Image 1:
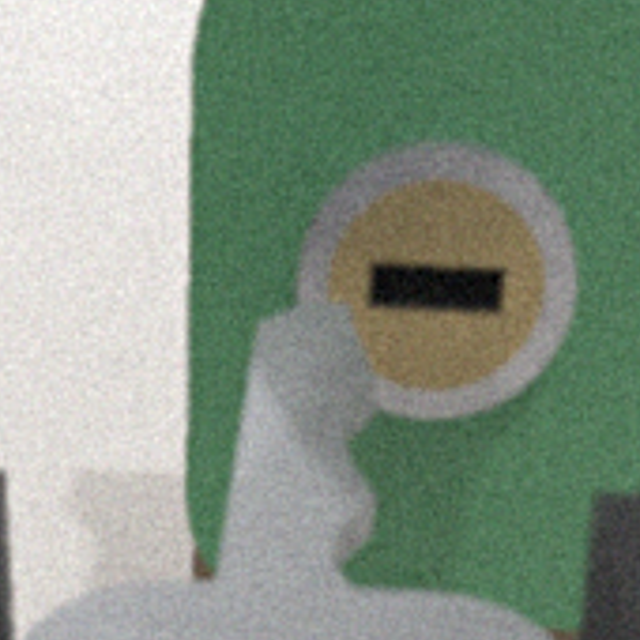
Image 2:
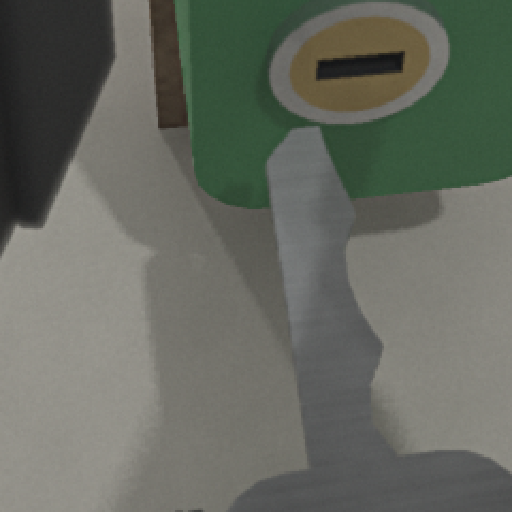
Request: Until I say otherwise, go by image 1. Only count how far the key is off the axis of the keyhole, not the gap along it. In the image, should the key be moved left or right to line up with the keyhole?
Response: Right
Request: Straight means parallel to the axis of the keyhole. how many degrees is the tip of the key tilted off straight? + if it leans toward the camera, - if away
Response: +9°
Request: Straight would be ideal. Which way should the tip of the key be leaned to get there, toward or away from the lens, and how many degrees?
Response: Away from the lens, 9°
